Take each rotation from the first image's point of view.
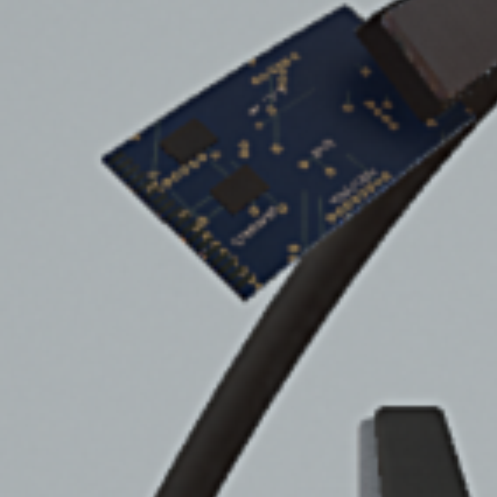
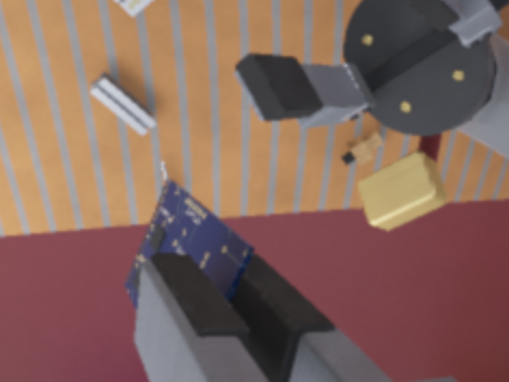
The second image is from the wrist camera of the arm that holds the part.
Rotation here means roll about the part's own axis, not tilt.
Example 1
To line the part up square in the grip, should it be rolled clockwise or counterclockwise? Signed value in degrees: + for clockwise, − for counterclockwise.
18
